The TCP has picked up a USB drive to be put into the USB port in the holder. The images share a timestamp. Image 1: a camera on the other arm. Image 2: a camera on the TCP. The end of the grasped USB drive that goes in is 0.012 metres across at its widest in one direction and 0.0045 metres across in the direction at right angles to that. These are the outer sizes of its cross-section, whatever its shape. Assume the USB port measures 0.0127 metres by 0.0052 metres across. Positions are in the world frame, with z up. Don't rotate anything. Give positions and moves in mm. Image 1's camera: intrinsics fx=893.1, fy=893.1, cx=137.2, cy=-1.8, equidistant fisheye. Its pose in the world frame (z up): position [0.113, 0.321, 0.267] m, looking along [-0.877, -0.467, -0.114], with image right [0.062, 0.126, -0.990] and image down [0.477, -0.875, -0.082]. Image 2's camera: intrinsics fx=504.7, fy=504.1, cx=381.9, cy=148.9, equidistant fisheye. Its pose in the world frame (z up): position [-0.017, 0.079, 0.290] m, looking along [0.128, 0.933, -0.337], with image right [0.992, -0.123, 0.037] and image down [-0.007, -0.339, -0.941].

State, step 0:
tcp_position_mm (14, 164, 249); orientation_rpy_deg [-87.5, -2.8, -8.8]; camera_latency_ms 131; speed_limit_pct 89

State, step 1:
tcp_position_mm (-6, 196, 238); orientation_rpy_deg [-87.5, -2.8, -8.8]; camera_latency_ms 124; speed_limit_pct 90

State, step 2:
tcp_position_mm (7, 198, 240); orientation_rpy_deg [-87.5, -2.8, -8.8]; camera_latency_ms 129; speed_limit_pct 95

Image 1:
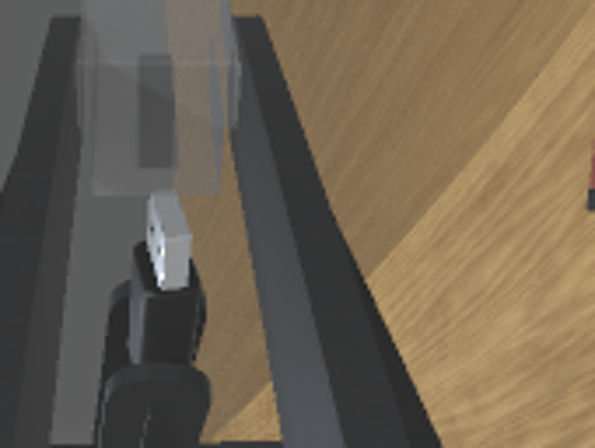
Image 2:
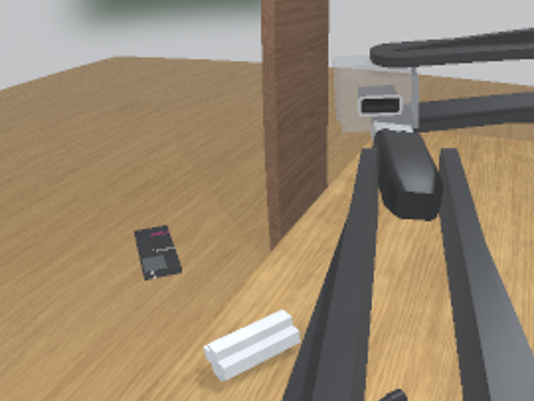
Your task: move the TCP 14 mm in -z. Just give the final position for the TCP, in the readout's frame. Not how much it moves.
(7, 198, 226)
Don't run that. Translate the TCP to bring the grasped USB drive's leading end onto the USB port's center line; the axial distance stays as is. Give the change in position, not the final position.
(-2, 0, 3)
